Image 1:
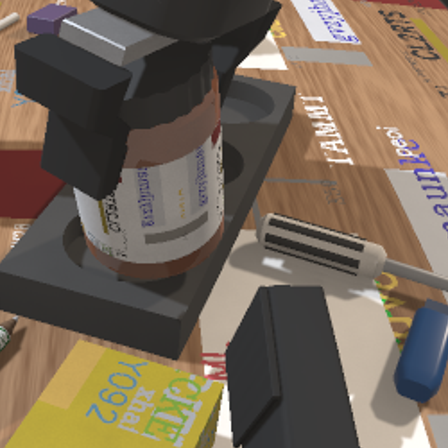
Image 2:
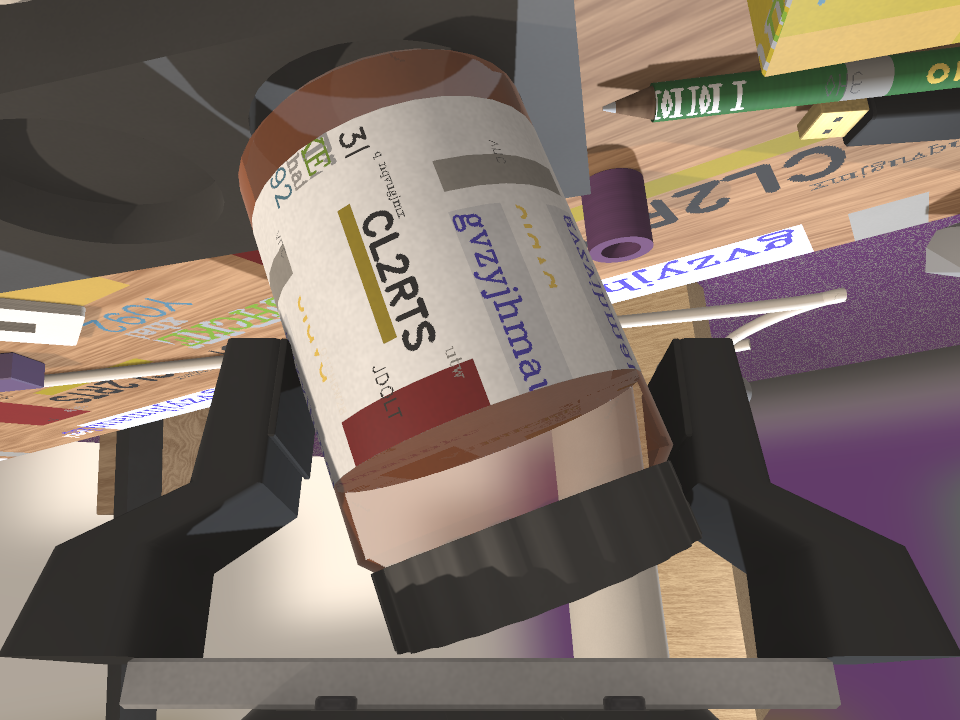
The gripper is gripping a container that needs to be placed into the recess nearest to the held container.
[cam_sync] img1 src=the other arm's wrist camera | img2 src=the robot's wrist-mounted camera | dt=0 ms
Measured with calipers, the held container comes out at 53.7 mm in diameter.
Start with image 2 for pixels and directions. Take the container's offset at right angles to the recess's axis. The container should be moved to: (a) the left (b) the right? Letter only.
b

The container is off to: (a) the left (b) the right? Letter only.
a

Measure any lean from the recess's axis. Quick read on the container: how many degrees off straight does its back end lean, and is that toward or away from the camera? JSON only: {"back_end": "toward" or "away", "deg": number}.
{"back_end": "toward", "deg": 2}

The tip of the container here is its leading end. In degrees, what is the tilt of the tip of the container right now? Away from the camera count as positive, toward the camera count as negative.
+2°

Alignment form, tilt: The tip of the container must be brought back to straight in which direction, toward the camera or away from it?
The tip must be brought back 2° toward the camera.

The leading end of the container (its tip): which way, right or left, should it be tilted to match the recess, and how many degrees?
Right, 15°

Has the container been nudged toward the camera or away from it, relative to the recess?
Toward it

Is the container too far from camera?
No

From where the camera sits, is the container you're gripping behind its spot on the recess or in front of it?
In front
